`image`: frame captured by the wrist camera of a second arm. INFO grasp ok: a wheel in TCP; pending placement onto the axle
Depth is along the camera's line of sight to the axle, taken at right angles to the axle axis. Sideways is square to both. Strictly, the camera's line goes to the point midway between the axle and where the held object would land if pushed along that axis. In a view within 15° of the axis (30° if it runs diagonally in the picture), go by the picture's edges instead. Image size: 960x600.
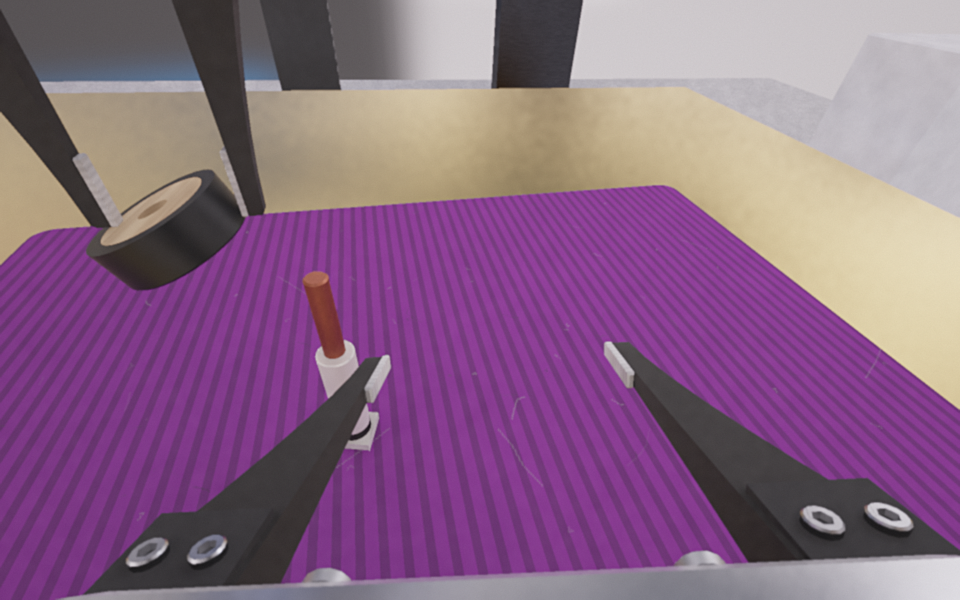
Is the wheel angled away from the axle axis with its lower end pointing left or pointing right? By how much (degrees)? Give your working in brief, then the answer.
Lower end at [191, 245]
10 mm back along its center line: [165, 221]
If it were straight, that would be at [178, 218]
The difference has a component of 13.9 px left
At about 3.83 px/mm, that's 13.9 / 3.83 = 3.6 mm
Its back end leans asin(3.6 / 10) = 21° that way, so its lower end points right
Answer: right, 21 degrees
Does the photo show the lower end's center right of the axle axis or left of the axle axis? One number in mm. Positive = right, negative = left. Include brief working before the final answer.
Lower end at [191, 245], axle at [315, 277]
Gap along the axis ≈ 18.3 mm
Pushed straight on, it lands at [212, 289]
Its miss has a component of 100.9 px left
Scale that way ≈ 3.06 px/mm
Offset = 100.9 / 3.06 = 33.0 mm
Answer: -33.0
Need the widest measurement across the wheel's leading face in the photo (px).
139 px
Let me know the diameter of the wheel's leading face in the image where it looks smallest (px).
41 px
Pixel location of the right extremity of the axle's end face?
[325, 274]
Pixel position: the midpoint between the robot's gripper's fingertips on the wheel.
[184, 218]
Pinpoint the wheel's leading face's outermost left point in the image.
[131, 282]
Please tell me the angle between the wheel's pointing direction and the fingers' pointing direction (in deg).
23 degrees
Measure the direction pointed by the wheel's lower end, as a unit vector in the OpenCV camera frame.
[0.34, 0.66, 0.67]
